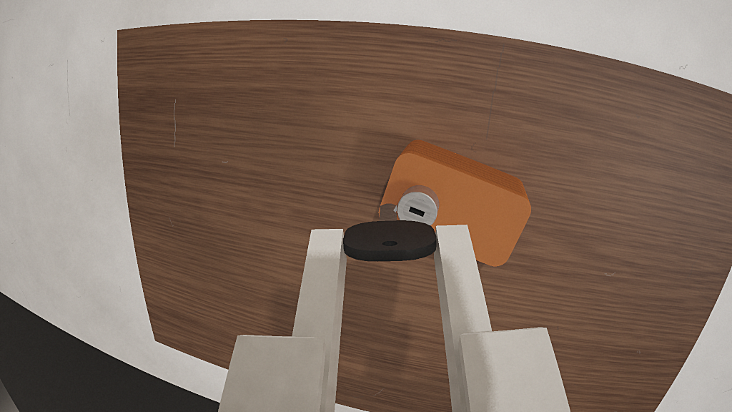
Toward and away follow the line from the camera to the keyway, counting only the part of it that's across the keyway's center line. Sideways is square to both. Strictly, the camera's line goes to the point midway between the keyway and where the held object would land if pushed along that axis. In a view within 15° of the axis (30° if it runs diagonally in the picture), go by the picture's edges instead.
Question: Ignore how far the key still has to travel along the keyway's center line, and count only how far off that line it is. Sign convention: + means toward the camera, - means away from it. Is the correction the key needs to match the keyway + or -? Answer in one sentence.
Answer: The correction is -.
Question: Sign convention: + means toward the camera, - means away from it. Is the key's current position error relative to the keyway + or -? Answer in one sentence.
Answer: The error is +.
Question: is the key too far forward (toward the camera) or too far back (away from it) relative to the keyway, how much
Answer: too far forward, 9 mm
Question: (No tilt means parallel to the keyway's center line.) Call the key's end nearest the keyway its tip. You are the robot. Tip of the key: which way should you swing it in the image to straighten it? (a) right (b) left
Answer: a
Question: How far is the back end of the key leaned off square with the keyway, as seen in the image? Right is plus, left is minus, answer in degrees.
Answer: 9°
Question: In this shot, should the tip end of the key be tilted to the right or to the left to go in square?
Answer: It should be tilted to the right.
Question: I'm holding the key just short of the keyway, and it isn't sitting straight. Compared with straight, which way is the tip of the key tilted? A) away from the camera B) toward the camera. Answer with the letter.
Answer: A
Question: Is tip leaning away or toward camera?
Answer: away
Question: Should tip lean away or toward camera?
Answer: toward
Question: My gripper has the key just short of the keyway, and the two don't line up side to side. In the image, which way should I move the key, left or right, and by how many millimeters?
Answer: Right, 11 mm
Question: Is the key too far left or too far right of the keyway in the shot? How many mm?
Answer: Left, 11 mm
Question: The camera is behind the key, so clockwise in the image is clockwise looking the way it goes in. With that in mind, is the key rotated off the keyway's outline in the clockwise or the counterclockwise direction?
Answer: It's rotated off in the counterclockwise direction.
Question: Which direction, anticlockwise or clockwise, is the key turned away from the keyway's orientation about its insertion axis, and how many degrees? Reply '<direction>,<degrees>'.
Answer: anticlockwise,21
